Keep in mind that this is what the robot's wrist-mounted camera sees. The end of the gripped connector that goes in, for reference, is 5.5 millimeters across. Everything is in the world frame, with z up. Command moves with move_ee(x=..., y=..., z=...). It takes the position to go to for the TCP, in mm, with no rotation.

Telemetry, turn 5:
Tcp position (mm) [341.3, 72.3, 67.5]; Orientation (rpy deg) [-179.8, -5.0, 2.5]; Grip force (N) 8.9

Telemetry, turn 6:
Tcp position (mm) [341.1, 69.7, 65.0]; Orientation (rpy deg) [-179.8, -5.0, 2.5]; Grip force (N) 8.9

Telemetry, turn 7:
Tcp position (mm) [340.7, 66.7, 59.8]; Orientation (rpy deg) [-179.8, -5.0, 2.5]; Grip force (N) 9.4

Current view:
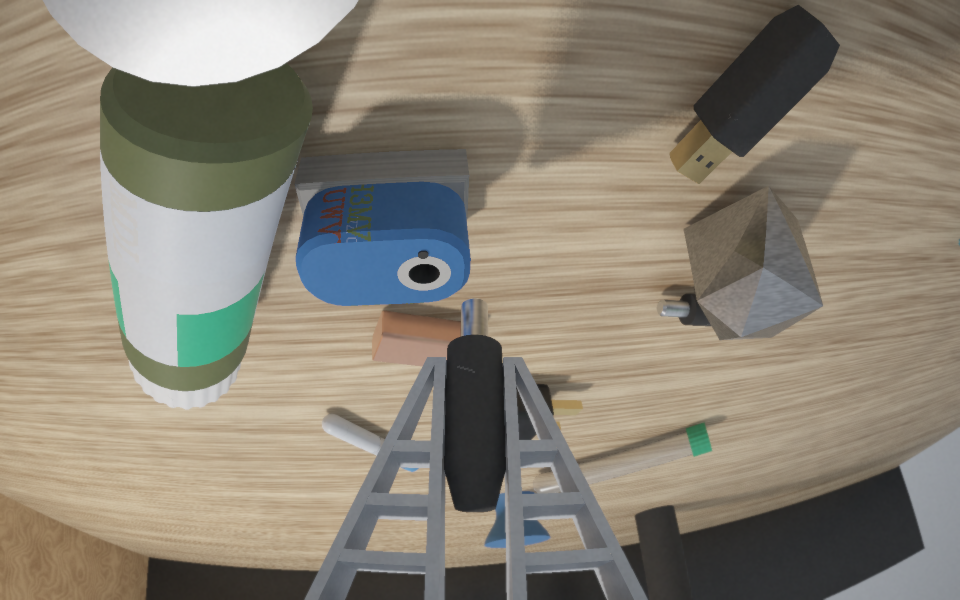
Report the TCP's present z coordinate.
59.8

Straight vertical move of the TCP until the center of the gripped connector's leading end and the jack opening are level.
move_ee(x=340.7, y=66.7, z=57.2)

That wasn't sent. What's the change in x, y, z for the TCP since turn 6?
[-0.4, -3.0, -5.2]

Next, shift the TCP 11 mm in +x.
move_ee(x=351.7, y=66.7, z=59.8)

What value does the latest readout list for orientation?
[-179.8, -5.0, 2.5]
